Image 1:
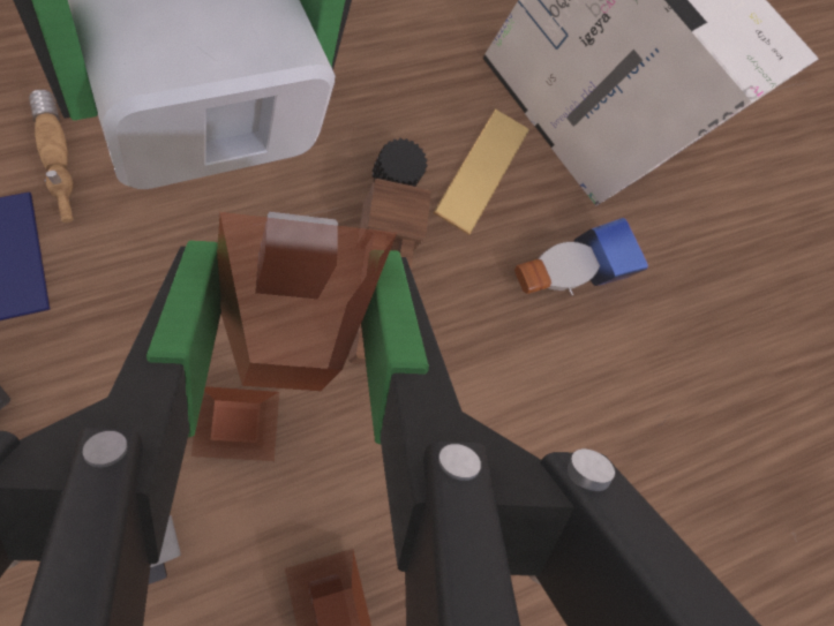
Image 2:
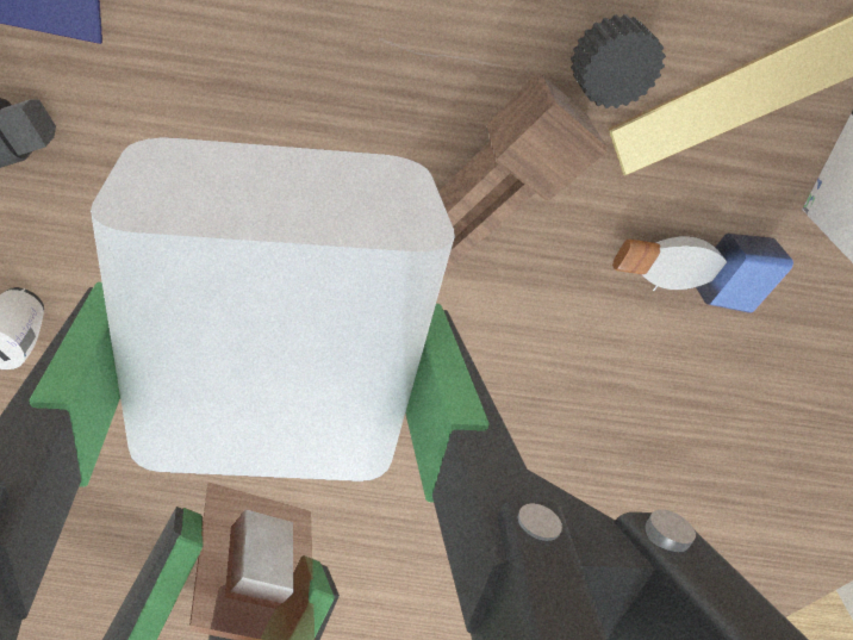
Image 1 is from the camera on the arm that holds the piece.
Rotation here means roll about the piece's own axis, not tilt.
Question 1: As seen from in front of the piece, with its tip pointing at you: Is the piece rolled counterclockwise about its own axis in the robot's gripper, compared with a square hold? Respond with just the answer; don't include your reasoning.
yes
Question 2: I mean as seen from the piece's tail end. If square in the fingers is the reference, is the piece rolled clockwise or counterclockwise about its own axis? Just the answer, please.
clockwise
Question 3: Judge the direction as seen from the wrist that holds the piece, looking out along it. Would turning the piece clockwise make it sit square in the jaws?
no
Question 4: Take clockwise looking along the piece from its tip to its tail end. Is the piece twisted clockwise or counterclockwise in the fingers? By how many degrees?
counterclockwise, 8 deg
